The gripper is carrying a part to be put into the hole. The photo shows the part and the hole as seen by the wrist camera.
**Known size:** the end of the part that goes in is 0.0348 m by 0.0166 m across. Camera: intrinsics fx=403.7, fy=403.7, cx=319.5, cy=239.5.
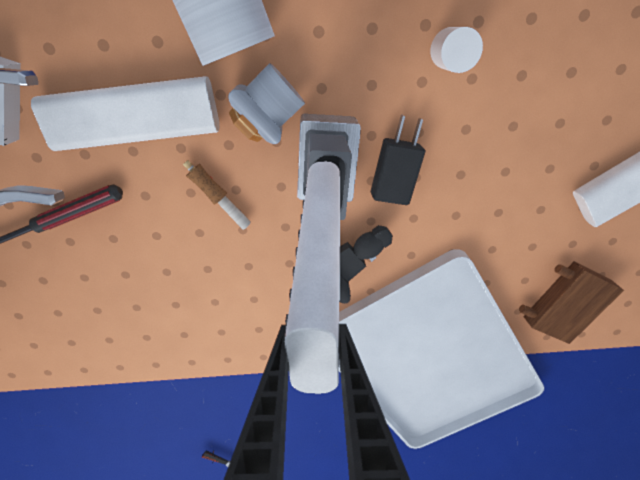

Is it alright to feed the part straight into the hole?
Not yet. Tilt the part's tail end 6° right and 9° toward the camera, pivoting on its tip. Turn it 6° clockwise, as seen from its tail end. Move the part 2.4 mm right and 4.0 mm away from the camera. Then slide it straight in.

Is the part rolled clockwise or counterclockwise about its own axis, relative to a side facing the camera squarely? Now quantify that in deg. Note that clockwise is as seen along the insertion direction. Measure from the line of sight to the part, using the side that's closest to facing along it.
Counterclockwise, 5°

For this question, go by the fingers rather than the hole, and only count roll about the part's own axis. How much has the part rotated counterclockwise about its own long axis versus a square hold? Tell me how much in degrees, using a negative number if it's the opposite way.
2

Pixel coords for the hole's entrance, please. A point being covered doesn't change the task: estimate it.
(328, 186)

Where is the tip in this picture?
(324, 190)

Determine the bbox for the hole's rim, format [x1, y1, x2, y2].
[311, 155, 345, 215]

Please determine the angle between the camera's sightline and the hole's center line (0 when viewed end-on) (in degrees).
21°

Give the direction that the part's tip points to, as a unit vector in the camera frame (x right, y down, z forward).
[0.04, -0.61, 0.79]

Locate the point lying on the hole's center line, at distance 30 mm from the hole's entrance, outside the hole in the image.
(332, 207)

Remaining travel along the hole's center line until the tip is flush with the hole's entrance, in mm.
15.1 mm

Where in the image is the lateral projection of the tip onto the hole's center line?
(330, 196)

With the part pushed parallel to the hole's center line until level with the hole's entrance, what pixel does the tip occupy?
(323, 180)
